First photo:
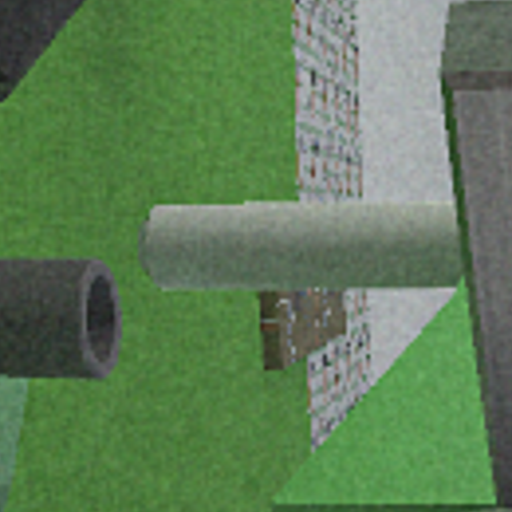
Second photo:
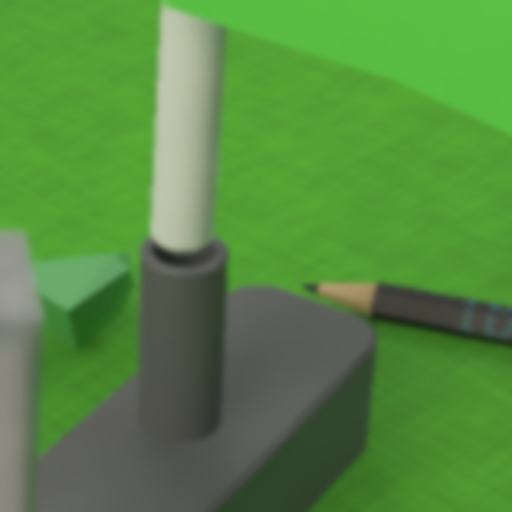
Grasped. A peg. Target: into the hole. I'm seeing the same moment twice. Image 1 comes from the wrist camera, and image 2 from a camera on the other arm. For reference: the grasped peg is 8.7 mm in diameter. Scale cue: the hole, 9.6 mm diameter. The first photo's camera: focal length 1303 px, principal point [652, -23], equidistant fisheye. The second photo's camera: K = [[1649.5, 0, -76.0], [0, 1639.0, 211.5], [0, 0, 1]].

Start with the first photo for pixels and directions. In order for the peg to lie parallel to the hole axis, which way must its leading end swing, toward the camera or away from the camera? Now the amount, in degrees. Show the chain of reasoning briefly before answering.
If it were straight, the peg would be seen about 71° from end-on
It's seen about 70° from end-on
Its back end leans 71 - 70 = 1° toward the camera, so its leading end points away from the camera
Final answer: toward, 1 degree

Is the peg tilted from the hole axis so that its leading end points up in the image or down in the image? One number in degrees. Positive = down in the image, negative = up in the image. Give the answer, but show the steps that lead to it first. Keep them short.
Leading end at [146, 246]
30 mm back along its center line: [431, 244]
If it were straight, that would be at [432, 239]
The difference has a component of 5.5 px down in the image
At about 9.96 px/mm, that's 5.5 / 9.96 = 0.6 mm
Its back end leans asin(0.6 / 30) = 1° that way, so its leading end points up in the image
Final answer: -1

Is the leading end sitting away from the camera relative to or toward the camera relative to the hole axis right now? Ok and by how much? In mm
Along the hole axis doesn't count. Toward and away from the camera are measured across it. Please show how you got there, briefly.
The first photo: leading end at [146, 246], hole at [102, 319]
The second photo: leading end at [181, 242], hole at [183, 249]
Let g be the gap along the axis, d the offset away from the first photo's camera, and s the offset downward in the first photo
s ≈ -7.8 mm
In the first photo it looks 4.8 mm out along the axis: 0.94 g + 0.35 d + 0.01 s = 4.8
In the second photo it looks -0.3 mm across the axis (right is positive): -0.72 d + 0.7 s = -0.3
Solving: g = 7.9 mm, d = -7.2 mm
Final answer: toward, 7.2 mm

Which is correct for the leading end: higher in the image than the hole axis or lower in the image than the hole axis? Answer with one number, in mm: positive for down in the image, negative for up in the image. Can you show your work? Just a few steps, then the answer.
Leading end at [146, 246], hole at [102, 319]
Gap along the axis ≈ 7.9 mm
Pushed straight in, it lands at [77, 246]
Its miss has a component of 72.8 px up in the image
Scale that way ≈ 9.33 px/mm
Offset = 72.8 / 9.33 = 7.8 mm
Final answer: -7.8

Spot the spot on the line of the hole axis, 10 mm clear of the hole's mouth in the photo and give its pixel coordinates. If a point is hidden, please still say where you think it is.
[188, 319]

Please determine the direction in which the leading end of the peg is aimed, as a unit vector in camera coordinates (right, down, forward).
[-1.00, 0.03, -0.05]

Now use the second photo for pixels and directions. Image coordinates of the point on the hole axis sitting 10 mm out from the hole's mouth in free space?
[185, 191]

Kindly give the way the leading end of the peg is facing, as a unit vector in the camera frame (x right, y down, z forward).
[0.03, 0.85, 0.52]

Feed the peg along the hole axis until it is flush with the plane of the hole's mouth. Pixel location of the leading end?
[180, 288]

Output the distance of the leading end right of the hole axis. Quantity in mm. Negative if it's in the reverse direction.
-0.3
